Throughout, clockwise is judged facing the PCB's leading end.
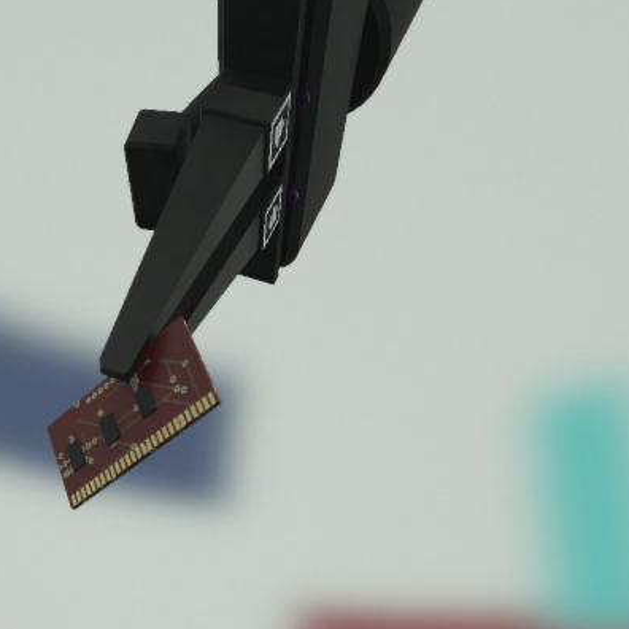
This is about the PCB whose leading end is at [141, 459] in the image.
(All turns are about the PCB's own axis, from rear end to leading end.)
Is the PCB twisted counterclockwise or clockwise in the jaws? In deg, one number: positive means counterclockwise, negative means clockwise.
+31
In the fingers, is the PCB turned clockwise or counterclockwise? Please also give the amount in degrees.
31° counterclockwise
